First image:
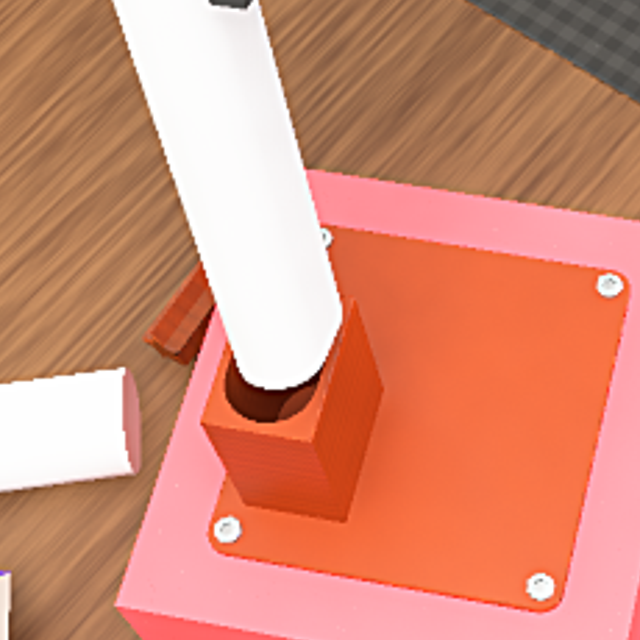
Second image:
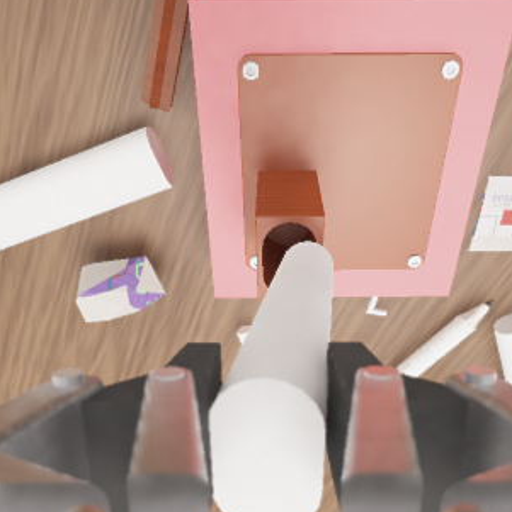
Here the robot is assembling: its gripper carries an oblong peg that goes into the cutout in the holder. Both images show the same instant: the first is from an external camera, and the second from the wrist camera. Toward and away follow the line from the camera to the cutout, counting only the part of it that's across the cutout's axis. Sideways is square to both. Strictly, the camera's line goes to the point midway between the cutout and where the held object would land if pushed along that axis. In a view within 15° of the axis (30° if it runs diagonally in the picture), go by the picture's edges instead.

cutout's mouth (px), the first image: (278, 358)
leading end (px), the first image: (291, 337)
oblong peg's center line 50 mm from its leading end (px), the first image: (237, 163)
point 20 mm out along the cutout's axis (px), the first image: (260, 316)
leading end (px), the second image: (306, 282)
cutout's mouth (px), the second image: (289, 261)
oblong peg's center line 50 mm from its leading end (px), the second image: (296, 326)
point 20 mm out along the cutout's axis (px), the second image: (290, 287)
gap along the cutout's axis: 14.6 mm
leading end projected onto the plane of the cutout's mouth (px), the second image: (304, 263)
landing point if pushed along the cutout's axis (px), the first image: (302, 366)

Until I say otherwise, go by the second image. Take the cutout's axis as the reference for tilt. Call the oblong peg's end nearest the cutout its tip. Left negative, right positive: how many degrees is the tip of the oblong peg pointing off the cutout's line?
5°

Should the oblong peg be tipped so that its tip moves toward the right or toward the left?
Its tip should move toward the left.

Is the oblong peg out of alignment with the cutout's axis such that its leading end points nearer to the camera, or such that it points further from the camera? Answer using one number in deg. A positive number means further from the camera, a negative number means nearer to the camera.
16

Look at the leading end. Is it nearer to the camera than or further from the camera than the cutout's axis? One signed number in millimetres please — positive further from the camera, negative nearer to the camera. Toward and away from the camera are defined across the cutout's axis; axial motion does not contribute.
1.7

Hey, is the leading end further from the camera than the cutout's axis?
yes

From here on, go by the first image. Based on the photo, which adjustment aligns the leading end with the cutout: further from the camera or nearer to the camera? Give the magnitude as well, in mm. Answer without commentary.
further, 4.5 mm
